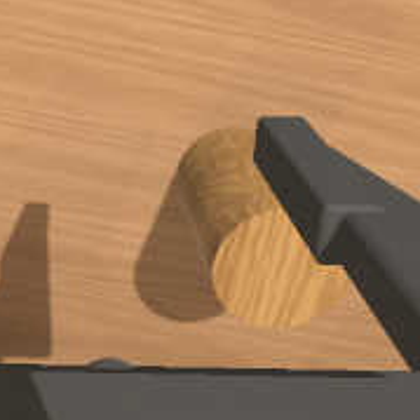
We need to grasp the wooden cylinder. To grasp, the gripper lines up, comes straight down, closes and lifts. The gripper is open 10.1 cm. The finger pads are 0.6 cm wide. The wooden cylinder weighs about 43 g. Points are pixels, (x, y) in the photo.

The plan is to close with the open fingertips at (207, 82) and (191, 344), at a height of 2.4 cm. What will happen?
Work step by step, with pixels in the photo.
Way in: clear.
The fingers overlap it by 2.7 cm from their tips.
They meet a corner or a slope.
That's too steep for friction to hold.
Answer: It slips out as the fingers close.
